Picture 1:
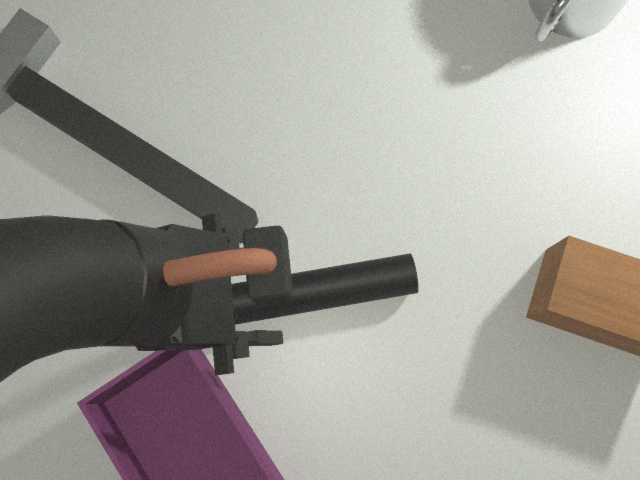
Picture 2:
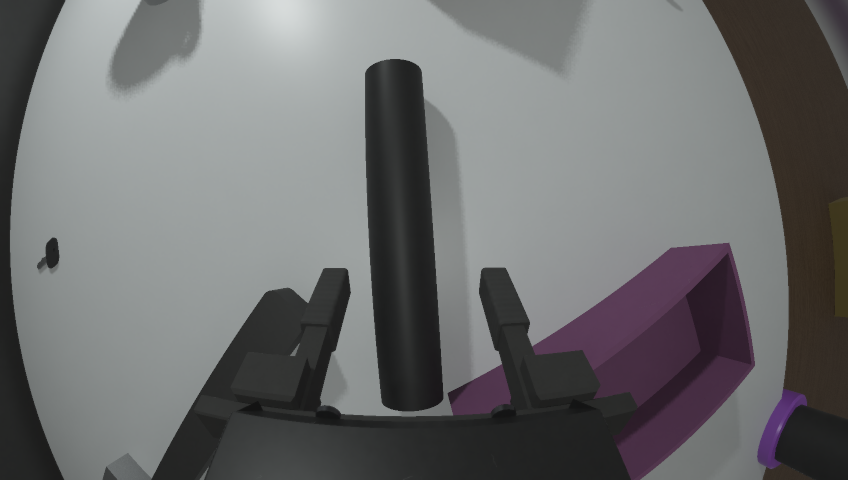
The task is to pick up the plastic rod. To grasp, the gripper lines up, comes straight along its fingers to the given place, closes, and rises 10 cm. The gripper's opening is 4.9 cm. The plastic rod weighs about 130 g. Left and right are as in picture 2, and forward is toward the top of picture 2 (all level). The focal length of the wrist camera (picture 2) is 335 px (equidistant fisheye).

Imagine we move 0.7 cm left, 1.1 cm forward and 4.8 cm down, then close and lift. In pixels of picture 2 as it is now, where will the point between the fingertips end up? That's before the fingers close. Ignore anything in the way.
(401, 255)

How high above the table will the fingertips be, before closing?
0.8 cm

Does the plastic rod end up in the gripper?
Yes

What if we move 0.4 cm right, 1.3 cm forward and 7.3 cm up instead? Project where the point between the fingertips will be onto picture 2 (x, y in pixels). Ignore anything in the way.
(437, 220)

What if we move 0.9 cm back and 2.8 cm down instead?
(414, 297)

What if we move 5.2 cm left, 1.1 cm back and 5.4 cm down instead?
(319, 294)

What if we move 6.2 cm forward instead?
(415, 124)

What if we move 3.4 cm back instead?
(414, 368)

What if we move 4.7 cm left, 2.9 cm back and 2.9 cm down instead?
(317, 338)

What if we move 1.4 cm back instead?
(414, 318)
